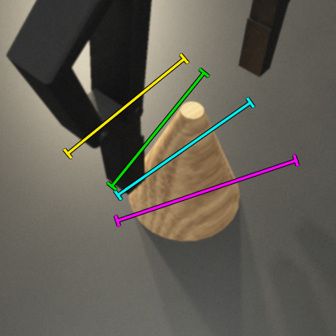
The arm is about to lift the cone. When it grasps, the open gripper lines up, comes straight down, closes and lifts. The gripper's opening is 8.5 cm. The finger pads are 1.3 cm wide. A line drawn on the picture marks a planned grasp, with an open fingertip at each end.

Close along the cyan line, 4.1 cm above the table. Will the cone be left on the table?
No
